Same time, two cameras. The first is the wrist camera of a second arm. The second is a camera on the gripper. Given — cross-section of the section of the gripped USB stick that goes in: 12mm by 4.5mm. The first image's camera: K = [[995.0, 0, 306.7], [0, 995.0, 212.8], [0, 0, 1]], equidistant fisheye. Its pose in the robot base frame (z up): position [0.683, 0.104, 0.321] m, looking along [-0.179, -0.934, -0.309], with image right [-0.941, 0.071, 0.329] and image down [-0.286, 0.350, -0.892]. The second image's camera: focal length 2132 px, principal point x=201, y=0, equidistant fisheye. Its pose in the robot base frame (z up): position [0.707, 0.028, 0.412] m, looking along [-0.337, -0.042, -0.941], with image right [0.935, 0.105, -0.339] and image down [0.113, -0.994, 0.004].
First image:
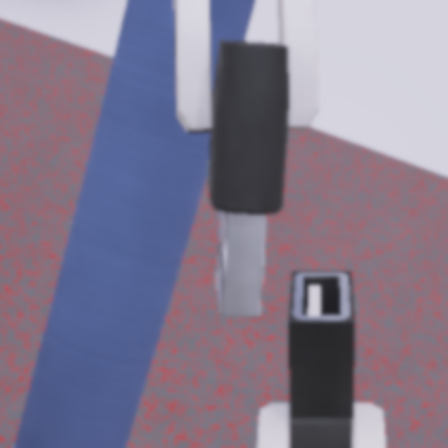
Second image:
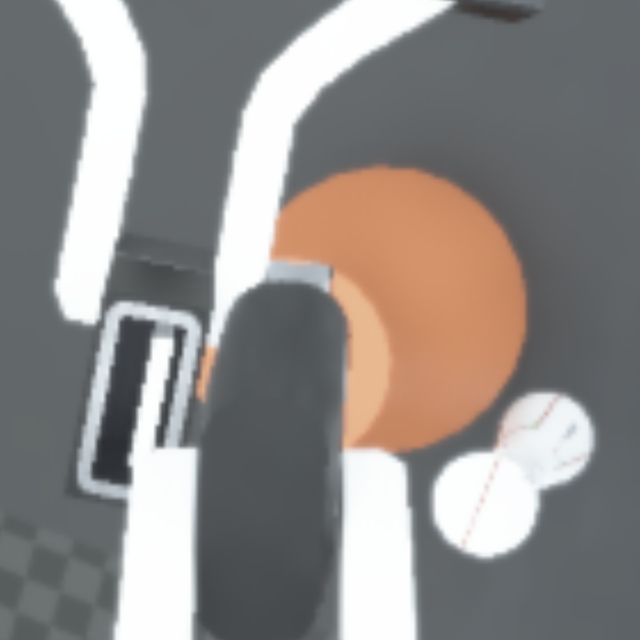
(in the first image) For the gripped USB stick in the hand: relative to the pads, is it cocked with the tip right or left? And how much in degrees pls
4 degrees left
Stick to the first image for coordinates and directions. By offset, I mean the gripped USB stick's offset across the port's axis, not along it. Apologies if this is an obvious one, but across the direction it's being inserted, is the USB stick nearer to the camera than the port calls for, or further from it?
nearer
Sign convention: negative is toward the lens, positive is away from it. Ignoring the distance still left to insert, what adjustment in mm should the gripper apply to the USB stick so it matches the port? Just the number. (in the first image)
6.4
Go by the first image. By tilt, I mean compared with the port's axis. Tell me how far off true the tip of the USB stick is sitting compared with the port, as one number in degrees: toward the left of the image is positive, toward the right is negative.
4°
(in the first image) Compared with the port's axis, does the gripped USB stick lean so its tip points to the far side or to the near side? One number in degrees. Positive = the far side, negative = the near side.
-8
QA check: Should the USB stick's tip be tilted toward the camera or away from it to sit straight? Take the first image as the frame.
The tip should be tilted 8° away from the camera.
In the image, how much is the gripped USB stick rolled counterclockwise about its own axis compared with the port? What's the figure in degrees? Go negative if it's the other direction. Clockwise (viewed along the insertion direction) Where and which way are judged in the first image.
8
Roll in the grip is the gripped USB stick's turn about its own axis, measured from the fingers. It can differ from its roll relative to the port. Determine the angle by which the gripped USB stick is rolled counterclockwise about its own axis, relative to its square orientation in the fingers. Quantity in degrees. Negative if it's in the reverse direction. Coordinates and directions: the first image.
-2
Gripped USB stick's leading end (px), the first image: x=237, y=301
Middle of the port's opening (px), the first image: x=321, y=295
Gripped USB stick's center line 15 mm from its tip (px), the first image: x=244, y=174
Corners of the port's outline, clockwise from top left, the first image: x=303, y=275, x=340, y=275, x=341, y=316, x=301, y=316
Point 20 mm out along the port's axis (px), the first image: x=322, y=137
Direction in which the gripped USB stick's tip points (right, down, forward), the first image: [-0.07, 0.98, 0.19]
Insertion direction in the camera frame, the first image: [0.00, 0.94, 0.33]
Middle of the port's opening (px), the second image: x=138, y=403
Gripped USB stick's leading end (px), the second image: x=295, y=344
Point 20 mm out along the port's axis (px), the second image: x=124, y=485
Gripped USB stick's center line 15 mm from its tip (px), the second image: x=279, y=426
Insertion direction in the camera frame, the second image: [0.01, -0.06, 1.00]
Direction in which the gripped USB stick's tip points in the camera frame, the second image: [0.11, -0.19, 0.98]
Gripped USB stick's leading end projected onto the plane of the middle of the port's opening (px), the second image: x=294, y=337
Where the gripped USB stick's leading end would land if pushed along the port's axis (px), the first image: x=238, y=318
